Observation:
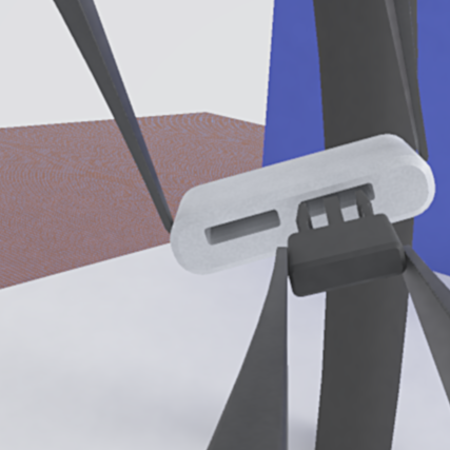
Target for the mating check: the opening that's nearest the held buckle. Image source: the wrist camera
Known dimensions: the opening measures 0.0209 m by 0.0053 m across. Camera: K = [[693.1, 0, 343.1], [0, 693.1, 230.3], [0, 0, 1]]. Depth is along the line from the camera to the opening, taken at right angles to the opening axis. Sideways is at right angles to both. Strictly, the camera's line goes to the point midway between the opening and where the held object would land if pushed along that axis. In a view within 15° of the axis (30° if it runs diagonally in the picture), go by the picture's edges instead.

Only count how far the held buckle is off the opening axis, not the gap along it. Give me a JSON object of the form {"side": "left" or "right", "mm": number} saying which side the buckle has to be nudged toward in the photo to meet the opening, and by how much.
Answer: {"side": "right", "mm": 1.9}
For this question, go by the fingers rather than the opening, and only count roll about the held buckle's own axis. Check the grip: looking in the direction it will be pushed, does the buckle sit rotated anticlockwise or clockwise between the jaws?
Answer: It sits rotated anticlockwise between the jaws.
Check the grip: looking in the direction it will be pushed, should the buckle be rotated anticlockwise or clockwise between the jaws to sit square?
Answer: It should be rotated clockwise between the jaws.
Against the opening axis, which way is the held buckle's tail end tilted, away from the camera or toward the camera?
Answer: Toward
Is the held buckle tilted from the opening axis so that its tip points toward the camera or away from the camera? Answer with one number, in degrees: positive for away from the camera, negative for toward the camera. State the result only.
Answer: 3
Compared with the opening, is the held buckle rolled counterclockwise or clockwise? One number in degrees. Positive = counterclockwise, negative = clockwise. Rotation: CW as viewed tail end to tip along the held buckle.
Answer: -2
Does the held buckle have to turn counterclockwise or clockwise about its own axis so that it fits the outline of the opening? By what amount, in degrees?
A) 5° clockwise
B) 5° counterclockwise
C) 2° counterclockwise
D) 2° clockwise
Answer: C
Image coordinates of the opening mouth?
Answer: (337, 200)
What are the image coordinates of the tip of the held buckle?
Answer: (331, 204)
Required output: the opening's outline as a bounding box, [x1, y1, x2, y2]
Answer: [298, 181, 376, 219]
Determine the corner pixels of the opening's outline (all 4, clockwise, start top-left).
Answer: (298, 202), (371, 181), (376, 199), (303, 219)
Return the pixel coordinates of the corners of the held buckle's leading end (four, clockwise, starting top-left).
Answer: (297, 204), (362, 189), (365, 204), (301, 218)
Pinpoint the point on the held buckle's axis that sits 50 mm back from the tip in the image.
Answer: (346, 266)
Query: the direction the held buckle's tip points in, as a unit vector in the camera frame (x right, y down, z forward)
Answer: [-0.08, -0.29, 0.95]
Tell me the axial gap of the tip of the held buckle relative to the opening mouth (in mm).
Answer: 2.6 mm
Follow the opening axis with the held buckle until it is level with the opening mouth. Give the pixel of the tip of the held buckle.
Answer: (330, 201)
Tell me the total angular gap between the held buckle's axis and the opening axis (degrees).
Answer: 4°
